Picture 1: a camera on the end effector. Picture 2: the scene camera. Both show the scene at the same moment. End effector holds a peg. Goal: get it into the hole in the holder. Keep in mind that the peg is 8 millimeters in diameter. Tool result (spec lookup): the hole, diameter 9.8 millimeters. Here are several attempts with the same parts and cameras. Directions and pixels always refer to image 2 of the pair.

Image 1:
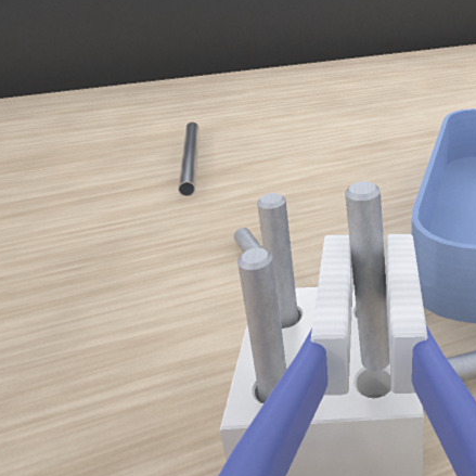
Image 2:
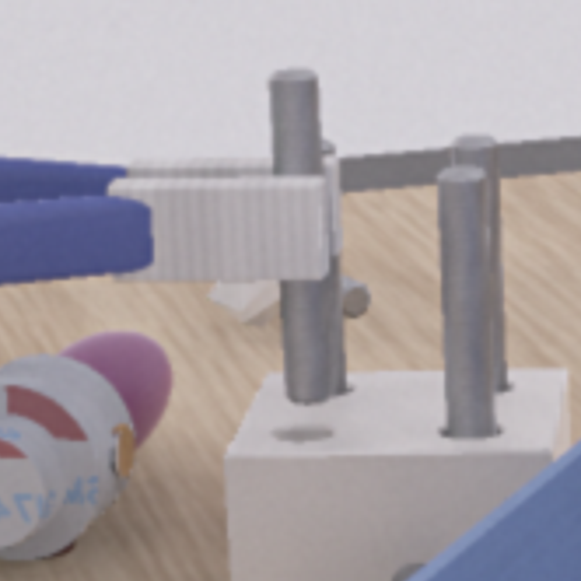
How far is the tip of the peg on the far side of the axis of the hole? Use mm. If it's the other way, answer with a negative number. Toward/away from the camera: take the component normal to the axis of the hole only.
-0.9
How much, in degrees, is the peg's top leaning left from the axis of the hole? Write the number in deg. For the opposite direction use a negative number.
0
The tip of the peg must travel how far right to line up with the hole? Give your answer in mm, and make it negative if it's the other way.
-1.3
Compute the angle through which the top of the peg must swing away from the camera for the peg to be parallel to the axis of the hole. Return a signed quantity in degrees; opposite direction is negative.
-2
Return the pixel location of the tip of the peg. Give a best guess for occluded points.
(310, 400)
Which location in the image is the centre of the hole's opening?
(304, 432)
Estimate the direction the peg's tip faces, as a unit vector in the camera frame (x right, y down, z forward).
[0.05, 0.98, 0.18]

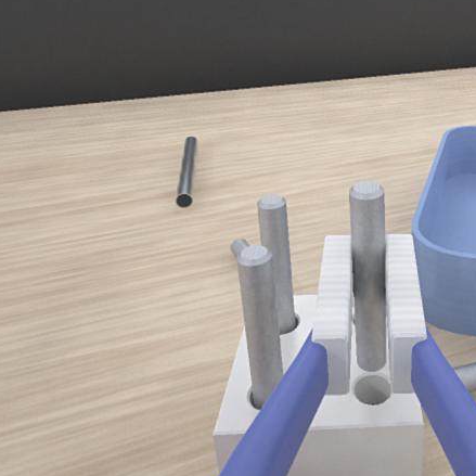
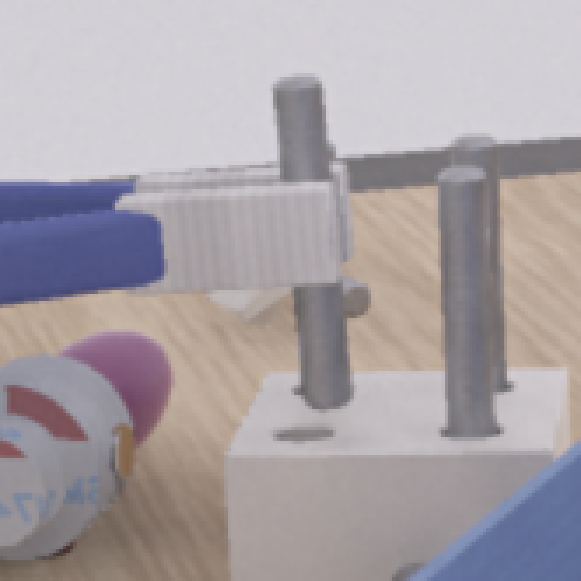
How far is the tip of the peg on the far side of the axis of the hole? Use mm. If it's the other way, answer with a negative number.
-0.5
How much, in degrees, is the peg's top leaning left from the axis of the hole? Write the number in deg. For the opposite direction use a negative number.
3
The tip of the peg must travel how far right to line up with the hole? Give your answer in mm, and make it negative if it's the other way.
-4.2
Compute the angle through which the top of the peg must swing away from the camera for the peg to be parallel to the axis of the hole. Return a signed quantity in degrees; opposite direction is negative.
-1
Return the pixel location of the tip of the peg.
(329, 405)
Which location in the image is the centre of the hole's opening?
(304, 432)
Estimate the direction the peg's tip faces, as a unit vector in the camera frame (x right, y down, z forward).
[0.10, 0.97, 0.20]

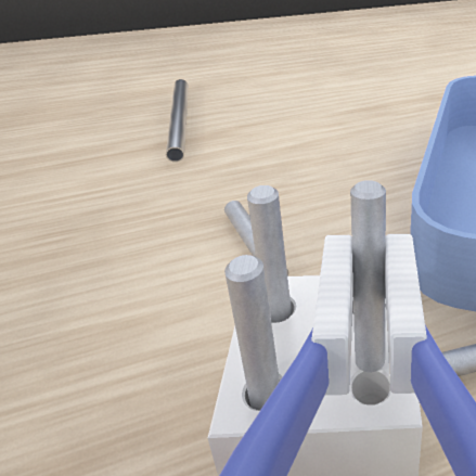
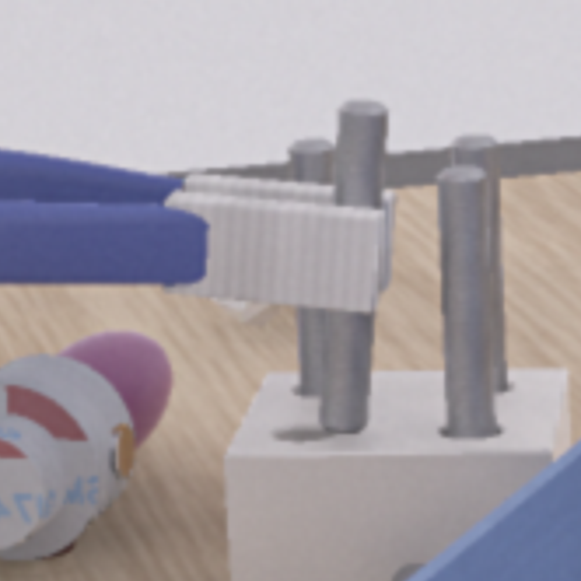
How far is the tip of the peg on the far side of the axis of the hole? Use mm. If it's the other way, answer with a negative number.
-0.9
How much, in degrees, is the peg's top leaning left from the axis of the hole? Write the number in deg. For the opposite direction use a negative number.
-6
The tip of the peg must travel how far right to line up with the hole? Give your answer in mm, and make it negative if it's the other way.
-6.2
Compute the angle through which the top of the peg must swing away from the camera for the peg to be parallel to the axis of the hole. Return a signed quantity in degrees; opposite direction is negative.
1
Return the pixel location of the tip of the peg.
(342, 429)
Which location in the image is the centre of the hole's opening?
(304, 432)
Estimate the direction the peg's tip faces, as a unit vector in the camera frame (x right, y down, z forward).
[-0.06, 0.97, 0.23]

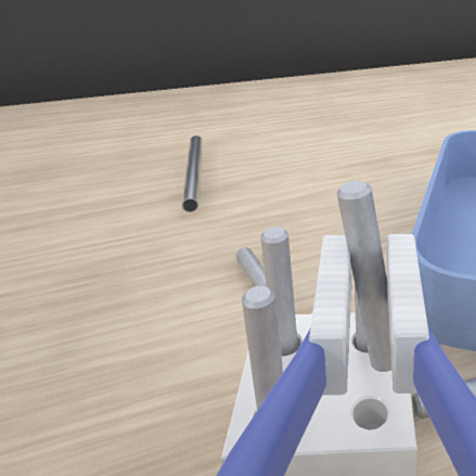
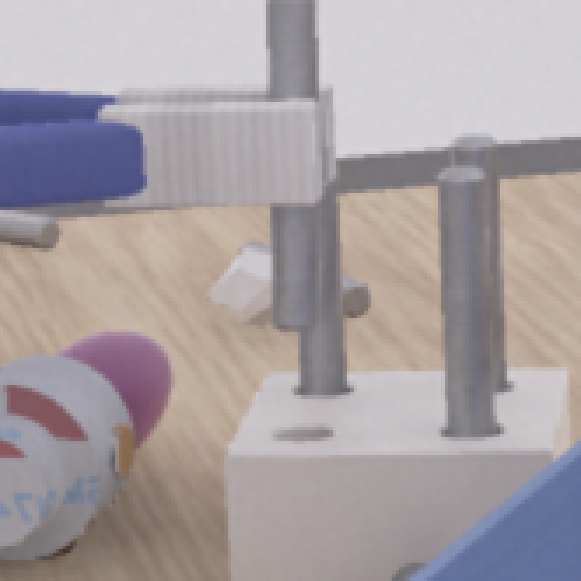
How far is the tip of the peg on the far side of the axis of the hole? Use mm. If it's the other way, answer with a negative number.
-4.3
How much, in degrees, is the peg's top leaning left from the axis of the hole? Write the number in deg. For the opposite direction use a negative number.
-2
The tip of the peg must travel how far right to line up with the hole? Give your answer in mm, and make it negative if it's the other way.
0.3
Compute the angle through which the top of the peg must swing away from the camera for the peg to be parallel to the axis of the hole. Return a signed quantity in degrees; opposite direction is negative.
-8
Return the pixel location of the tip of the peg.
(296, 330)
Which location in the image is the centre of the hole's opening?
(304, 432)
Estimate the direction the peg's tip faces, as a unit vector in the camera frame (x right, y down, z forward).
[0.02, 1.00, 0.09]
